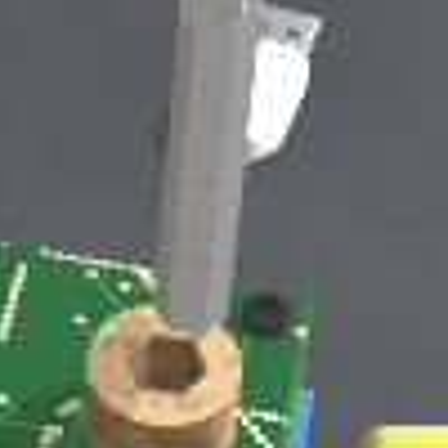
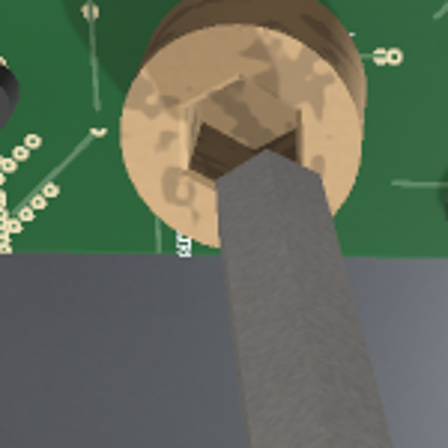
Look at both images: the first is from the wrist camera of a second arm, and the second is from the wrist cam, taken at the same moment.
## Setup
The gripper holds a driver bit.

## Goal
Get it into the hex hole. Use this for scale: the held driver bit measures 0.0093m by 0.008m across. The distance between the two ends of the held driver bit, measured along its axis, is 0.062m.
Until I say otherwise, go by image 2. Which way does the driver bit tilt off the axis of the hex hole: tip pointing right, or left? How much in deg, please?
8 degrees left
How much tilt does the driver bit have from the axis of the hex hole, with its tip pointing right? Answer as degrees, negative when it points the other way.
-8
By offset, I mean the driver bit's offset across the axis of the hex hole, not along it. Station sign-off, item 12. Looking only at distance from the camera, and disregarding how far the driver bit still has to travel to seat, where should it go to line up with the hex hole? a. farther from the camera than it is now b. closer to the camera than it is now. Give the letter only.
b
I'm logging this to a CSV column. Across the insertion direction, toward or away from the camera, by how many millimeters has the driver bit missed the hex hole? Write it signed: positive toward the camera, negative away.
-1.6
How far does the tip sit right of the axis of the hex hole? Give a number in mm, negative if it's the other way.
3.1
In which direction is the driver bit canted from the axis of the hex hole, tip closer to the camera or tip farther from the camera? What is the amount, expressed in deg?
2 degrees farther
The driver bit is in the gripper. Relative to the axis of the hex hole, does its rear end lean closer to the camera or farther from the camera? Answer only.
Closer
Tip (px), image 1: (189, 313)
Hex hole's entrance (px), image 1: (164, 363)
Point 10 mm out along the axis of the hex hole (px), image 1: (168, 312)
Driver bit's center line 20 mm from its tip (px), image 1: (202, 188)
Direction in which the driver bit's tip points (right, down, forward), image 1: [-0.06, 0.76, 0.64]
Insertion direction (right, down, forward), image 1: [-0.04, 0.66, 0.75]
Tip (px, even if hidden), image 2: (268, 202)
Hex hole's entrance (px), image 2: (241, 141)
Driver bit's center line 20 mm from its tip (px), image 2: (291, 315)
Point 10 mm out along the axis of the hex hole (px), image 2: (229, 189)
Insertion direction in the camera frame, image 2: [0.00, -0.47, 0.88]
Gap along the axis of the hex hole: 7.2 mm
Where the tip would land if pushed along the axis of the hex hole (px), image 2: (275, 167)
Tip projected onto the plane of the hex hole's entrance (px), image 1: (186, 350)
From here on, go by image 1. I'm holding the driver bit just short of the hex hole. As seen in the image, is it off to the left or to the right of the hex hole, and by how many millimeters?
To the right, 2.6 mm
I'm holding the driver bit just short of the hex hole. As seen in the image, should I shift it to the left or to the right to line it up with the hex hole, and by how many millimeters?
To the left, 2.6 mm
